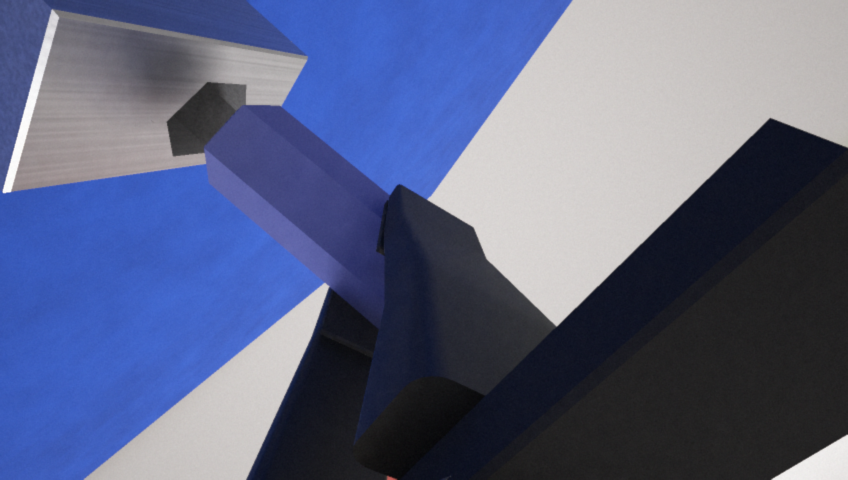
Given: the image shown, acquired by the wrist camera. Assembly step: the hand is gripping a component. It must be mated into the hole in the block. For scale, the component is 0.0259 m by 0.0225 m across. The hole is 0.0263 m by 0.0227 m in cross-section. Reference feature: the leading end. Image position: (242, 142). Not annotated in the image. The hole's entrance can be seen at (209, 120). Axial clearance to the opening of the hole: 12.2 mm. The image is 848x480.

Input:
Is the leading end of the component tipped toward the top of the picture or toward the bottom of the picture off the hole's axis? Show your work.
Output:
Leading end at (242, 142)
30 mm back along its center line: (333, 217)
If it were straight, that would be at (329, 223)
The difference has a component of 6.5 px toward the top of the picture
At about 4.16 px/mm, that's 6.5 / 4.16 = 1.6 mm
Its tail end leans asin(1.6 / 30) = 3° that way, so its leading end points toward the bottom of the picture
So: down

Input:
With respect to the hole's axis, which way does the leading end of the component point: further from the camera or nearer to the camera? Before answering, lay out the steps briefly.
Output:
Leading end at (242, 142)
30 mm back along its center line: (333, 217)
If it were straight, that would be at (329, 223)
The difference has a component of 1.1 px nearer to the camera
At about 1.05 px/mm, that's 1.1 / 1.05 = 1.0 mm
Its tail end leans asin(1.0 / 30) = 2° that way, so its leading end points further from the camera
So: further

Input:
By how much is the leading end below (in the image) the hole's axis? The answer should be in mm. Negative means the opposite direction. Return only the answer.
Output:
-1.6

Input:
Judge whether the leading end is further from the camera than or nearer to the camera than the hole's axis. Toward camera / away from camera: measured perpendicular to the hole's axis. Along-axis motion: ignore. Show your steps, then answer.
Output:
Leading end at (242, 142), hole at (209, 120)
Gap along the axis ≈ 12.2 mm
Pushed straight in, it lands at (208, 109)
Its miss has a component of 8.7 px nearer to the camera
Scale that way ≈ 2.4 px/mm
Offset = 8.7 / 2.4 = 3.6 mm
So: nearer

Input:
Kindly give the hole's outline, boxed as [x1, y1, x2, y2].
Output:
[167, 82, 246, 156]

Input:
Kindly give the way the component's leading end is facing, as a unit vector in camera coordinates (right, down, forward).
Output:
[-0.77, -0.63, 0.10]

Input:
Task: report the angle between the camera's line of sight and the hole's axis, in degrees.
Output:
58°

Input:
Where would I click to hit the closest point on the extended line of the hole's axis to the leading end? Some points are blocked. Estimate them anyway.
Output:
(243, 151)
